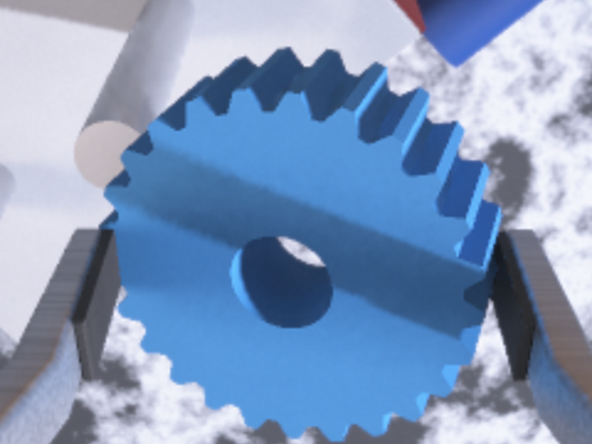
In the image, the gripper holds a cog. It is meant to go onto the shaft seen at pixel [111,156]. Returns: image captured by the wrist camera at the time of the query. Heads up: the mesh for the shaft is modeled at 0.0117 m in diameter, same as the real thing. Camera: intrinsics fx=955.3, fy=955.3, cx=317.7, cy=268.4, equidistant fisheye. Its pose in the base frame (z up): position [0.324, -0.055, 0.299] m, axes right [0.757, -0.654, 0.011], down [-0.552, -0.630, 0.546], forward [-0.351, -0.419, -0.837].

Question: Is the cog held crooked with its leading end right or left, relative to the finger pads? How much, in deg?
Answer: Right, 17°
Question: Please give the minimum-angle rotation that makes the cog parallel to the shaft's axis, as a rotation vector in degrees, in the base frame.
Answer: [12, 12, 0]
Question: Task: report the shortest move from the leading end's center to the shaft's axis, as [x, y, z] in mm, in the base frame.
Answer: [-19.9, 23.8, 0.0]
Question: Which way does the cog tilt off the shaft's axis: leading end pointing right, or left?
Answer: Right
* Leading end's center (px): (318, 224)
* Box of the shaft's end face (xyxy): [73, 121, 149, 190]
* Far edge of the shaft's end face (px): (107, 190)
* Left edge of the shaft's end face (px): (73, 150)
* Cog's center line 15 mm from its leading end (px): (283, 279)
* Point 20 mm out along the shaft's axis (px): (84, 224)
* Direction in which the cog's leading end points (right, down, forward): [0.29, -0.50, 0.82]
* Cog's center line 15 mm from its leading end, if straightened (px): (319, 284)
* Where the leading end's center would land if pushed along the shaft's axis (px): (317, 183)
